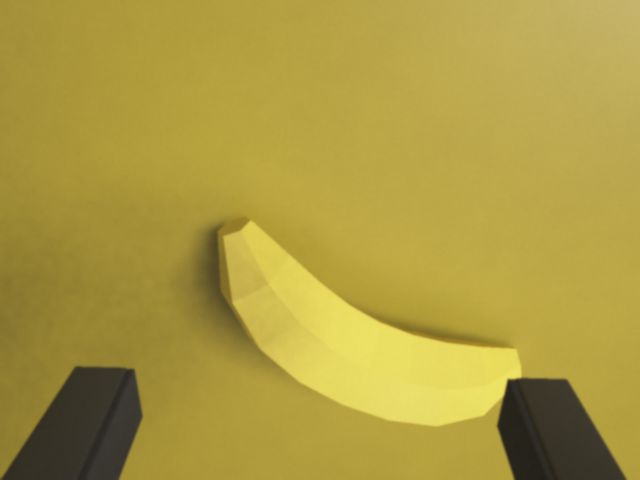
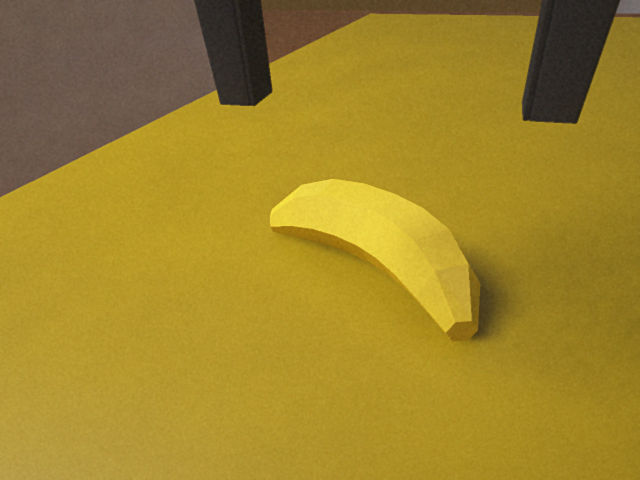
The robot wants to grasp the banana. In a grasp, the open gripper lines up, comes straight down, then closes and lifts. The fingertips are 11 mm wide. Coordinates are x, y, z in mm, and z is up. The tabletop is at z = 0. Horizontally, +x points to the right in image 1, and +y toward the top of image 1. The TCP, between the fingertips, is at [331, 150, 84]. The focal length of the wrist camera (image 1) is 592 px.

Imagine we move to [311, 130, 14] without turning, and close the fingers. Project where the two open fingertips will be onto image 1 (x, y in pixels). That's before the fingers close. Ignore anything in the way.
[149, 274] and [360, 279]

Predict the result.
It slips out of the fingers as they lift.
